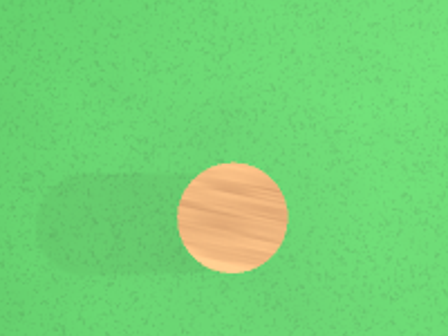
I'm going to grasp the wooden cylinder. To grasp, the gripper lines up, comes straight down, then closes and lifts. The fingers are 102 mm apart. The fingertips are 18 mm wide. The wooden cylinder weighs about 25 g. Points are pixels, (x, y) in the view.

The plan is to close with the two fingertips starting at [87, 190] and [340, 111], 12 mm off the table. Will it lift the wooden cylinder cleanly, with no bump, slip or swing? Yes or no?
No
